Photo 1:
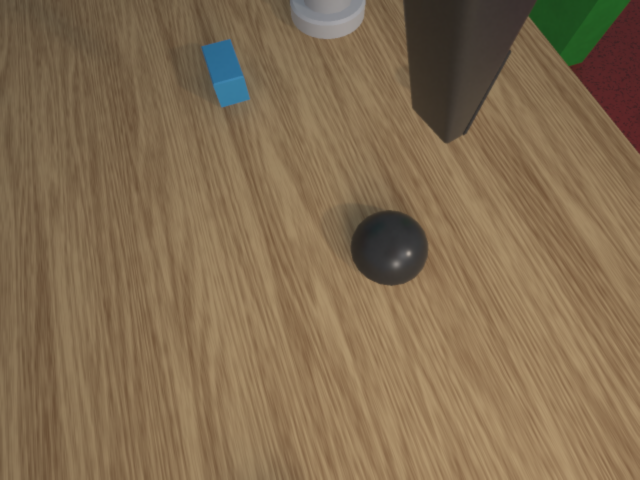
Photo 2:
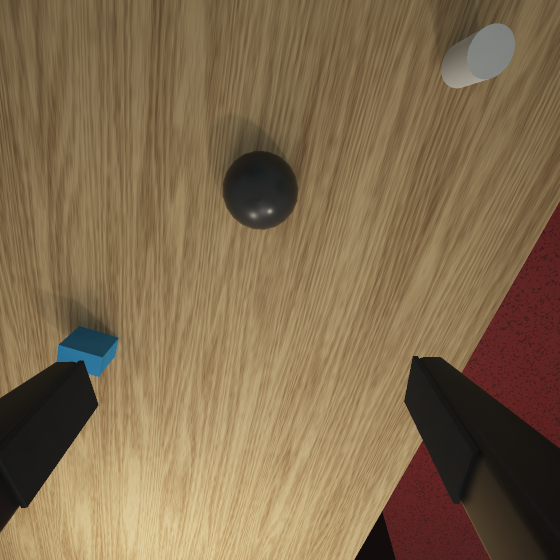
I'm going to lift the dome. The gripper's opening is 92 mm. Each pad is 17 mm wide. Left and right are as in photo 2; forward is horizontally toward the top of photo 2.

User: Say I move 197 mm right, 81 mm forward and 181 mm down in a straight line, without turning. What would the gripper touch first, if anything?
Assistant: Nothing
